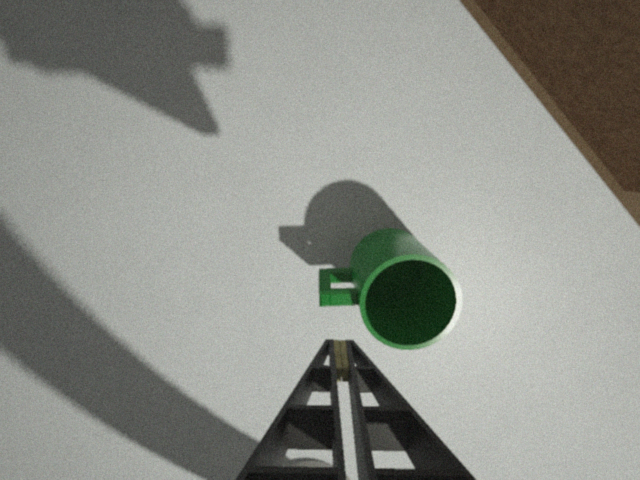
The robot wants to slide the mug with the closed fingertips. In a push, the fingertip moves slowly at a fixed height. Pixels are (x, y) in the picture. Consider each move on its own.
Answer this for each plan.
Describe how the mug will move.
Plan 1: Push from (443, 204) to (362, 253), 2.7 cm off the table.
It slides, and turns counterclockwise by about 40° (seen from above).
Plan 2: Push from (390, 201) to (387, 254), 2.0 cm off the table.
It slides along with almost no turn.
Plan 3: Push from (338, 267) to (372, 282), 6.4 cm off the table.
It slides along with almost no turn.
